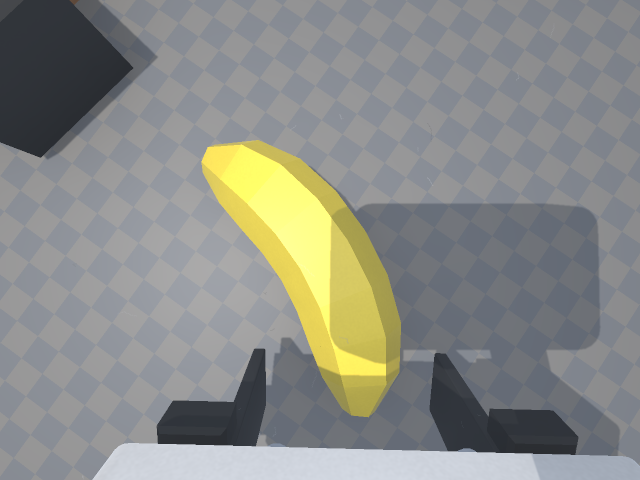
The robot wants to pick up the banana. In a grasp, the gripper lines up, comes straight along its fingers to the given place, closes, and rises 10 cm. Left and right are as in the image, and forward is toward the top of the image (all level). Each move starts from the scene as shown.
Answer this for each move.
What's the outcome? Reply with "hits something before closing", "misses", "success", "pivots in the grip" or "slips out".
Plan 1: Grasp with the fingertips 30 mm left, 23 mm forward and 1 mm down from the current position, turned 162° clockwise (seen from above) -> hits something before closing
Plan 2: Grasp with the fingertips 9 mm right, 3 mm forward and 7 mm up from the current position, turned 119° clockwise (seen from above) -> slips out
